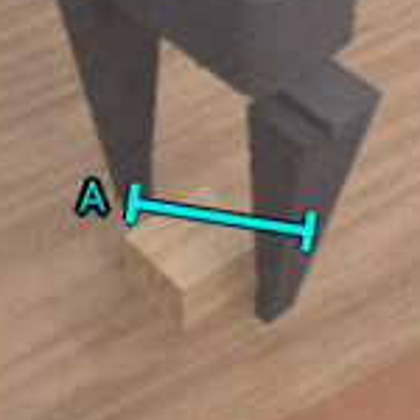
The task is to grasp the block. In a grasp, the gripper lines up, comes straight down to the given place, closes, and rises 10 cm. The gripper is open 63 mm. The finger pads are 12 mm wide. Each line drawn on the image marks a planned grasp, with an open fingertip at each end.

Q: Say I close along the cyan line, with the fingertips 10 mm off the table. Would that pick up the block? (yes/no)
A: no
